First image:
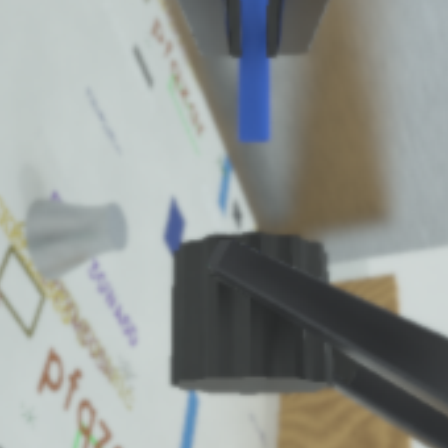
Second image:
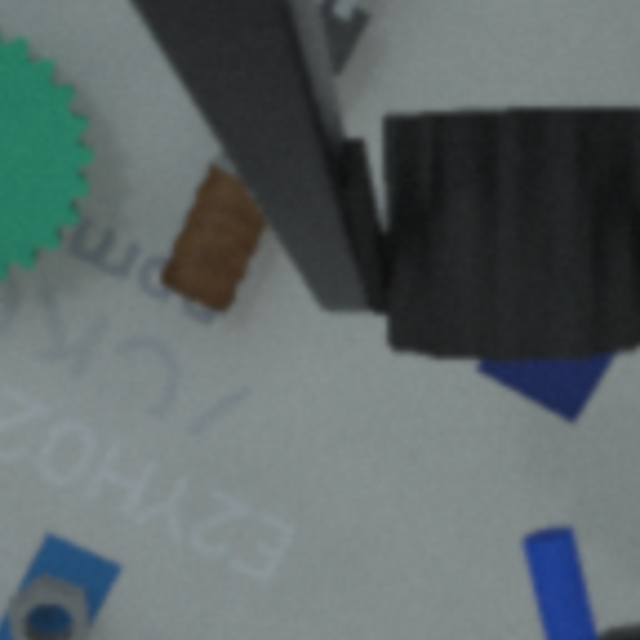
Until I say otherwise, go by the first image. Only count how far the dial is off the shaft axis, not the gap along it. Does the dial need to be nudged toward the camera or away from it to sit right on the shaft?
Away from it
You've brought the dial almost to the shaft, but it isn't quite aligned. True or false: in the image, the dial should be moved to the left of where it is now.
False
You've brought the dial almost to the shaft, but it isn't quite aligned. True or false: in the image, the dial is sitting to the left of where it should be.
True
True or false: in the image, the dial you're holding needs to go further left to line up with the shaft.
False
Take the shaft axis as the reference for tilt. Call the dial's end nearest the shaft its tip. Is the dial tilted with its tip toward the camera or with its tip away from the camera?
It's tilted 13° with its tip away from the camera.
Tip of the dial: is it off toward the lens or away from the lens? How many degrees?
Away from the lens, 13°
